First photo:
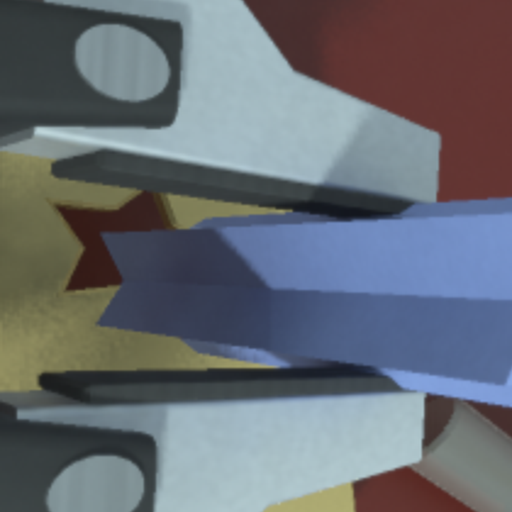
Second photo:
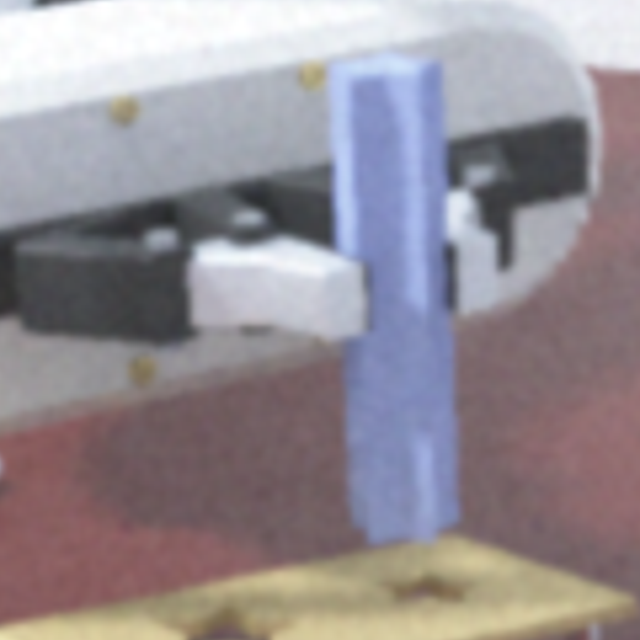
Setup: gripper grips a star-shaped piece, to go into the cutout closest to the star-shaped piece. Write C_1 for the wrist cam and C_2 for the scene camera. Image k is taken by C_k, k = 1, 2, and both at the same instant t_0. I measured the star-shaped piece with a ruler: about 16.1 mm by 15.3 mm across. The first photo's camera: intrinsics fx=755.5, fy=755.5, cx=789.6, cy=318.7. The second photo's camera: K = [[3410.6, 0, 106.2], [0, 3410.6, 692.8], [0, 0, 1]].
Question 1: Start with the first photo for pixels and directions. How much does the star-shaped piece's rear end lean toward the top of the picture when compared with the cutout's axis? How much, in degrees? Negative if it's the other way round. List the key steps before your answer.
Leading end at [175, 284]
50 mm back along its center line: [423, 296]
If it were straight, that would be at [418, 240]
The difference has a component of 55.4 px toward the bottom of the picture
At about 12.85 px/mm, that's 55.4 / 12.85 = 4.3 mm
Its rear end leans asin(4.3 / 50) = 5° that way, so its leading end points toward the top of the picture
Final answer: -5
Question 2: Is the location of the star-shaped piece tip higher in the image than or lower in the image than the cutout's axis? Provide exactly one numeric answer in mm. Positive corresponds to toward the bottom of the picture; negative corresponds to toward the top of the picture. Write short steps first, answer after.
Leading end at [175, 284], cutout at [137, 247]
Gap along the axis ≈ 10.1 mm
Pushed straight in, it lands at [143, 289]
Its miss has a component of 43.5 px toward the bottom of the picture
Scale that way ≈ 8.57 px/mm
Offset = 43.5 / 8.57 = 5.1 mm
Final answer: 5.1
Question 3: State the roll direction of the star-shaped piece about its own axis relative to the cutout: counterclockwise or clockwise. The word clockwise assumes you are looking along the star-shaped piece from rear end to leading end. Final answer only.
clockwise
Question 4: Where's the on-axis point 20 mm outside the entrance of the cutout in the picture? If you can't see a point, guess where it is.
[203, 229]
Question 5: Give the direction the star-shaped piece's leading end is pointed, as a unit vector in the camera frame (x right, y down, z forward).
[-0.84, -0.05, 0.54]
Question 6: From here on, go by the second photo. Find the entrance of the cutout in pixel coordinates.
[427, 587]
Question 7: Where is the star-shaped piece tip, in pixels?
[403, 528]
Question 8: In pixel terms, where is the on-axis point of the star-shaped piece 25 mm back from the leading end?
[397, 369]
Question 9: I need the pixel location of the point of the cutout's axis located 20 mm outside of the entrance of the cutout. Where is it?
[431, 460]
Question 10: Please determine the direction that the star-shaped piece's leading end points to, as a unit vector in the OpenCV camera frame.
[0.07, 0.93, 0.37]
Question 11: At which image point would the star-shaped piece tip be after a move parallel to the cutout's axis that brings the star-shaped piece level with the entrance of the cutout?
[401, 593]
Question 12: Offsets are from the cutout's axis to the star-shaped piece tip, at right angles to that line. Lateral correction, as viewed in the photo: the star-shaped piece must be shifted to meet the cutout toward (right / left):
Right
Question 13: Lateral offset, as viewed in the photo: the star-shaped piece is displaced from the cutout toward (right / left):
Left
